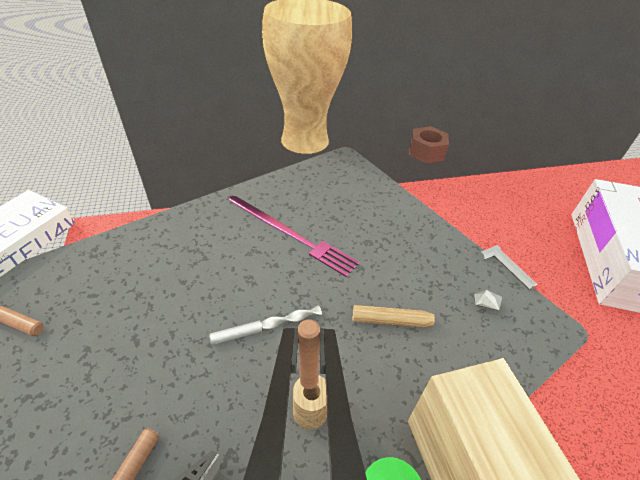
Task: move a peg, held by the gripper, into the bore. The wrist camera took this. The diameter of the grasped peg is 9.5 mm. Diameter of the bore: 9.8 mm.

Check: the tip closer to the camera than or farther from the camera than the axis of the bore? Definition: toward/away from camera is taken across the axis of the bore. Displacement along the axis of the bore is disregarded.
closer
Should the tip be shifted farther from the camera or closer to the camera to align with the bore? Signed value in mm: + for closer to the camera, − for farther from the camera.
-2.5
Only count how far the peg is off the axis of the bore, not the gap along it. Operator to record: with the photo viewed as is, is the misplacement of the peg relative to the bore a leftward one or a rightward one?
Leftward
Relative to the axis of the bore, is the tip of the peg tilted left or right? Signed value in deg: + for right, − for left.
2
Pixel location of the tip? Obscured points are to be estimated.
[309, 381]
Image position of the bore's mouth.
[311, 391]
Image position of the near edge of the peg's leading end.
[308, 387]
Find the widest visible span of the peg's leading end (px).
14
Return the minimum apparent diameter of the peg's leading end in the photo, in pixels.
13
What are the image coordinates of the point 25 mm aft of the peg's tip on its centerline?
[309, 357]
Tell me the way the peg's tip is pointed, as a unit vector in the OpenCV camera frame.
[-0.03, 0.71, 0.71]
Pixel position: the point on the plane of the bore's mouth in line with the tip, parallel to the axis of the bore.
[308, 396]
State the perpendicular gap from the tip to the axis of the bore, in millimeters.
3.1
